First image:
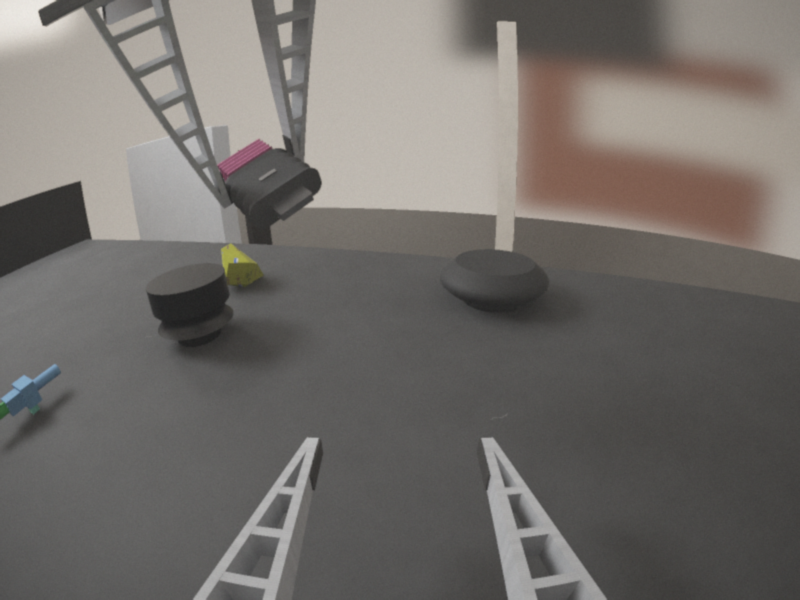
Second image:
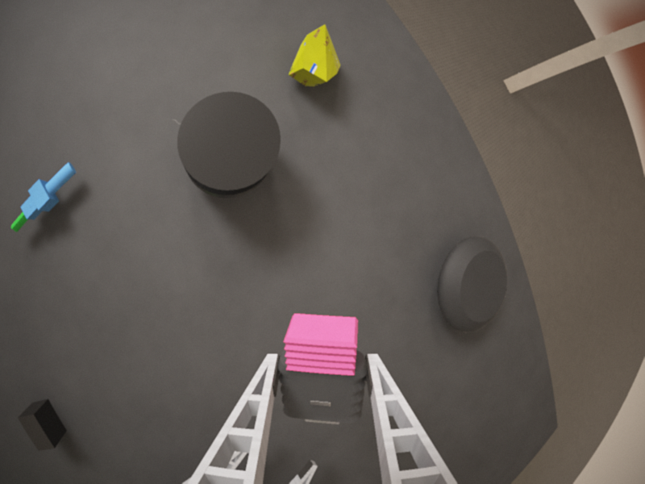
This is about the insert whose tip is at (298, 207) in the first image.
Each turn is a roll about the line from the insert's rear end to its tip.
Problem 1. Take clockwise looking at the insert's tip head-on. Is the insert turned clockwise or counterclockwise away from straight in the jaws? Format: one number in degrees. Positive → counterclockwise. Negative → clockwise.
7
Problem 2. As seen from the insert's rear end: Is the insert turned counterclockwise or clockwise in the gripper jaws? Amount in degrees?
7 degrees clockwise
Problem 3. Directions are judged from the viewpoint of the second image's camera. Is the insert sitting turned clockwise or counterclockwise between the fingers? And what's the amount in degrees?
7 degrees clockwise
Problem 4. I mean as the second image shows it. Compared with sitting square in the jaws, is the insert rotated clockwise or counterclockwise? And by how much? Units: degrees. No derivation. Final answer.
7 degrees clockwise
